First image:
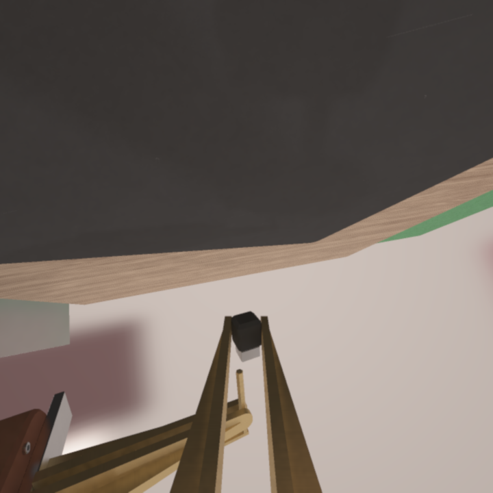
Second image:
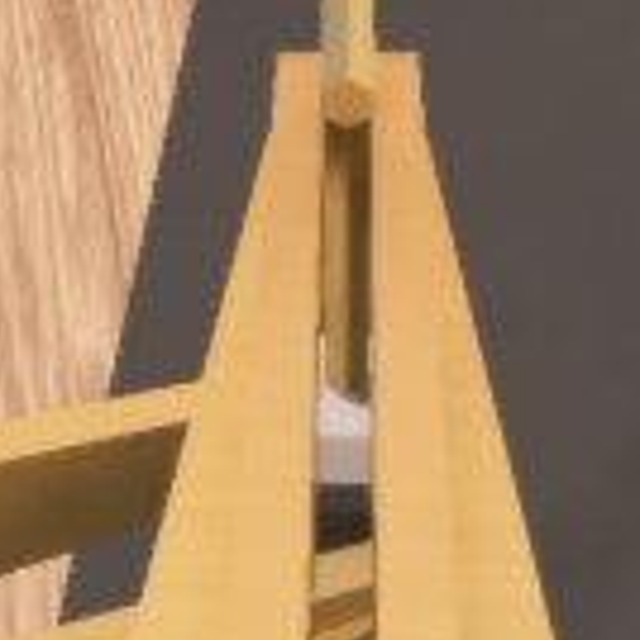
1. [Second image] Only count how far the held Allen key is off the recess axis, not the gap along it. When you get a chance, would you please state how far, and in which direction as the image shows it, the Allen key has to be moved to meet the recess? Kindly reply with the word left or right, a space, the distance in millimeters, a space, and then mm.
right 1.5 mm

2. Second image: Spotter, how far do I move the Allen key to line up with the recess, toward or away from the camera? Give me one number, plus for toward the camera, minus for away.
-6.8 mm

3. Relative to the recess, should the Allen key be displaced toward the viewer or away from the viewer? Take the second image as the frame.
Away from the viewer
